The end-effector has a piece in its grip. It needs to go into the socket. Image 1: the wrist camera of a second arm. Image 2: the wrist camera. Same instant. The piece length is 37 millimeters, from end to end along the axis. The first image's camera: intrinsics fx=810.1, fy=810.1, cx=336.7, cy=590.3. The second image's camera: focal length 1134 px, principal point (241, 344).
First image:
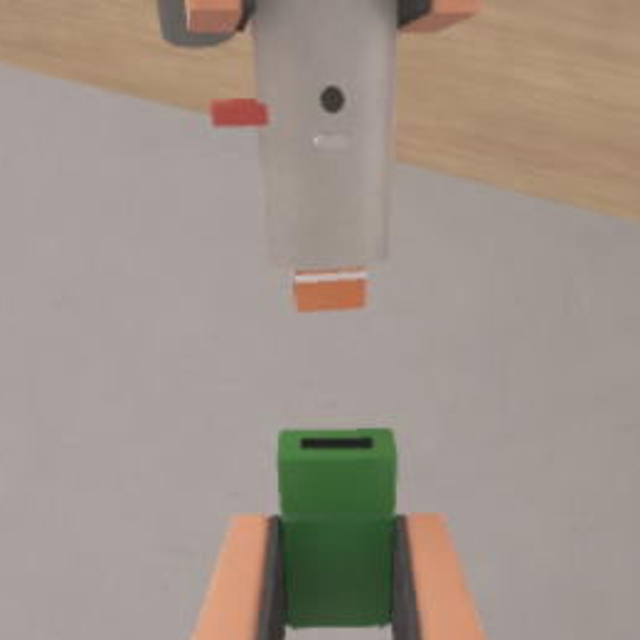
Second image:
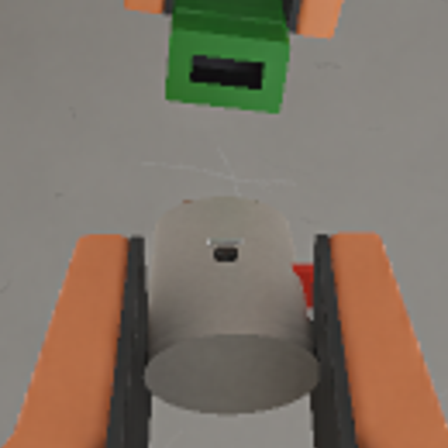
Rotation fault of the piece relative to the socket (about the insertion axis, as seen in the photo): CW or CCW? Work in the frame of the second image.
CCW
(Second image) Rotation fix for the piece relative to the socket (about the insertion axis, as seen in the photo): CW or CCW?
CW
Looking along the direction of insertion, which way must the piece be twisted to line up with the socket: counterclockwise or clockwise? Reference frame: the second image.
clockwise
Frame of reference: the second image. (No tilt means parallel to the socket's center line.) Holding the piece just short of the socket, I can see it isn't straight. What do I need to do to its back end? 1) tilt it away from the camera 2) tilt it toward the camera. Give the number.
1
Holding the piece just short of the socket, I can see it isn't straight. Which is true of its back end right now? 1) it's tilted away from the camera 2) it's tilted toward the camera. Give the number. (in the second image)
2
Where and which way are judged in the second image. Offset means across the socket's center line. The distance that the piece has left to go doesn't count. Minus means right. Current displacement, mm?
1 mm
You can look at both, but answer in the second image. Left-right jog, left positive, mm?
-1 mm
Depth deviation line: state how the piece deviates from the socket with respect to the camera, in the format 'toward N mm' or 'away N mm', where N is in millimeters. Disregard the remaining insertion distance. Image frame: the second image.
away 11 mm
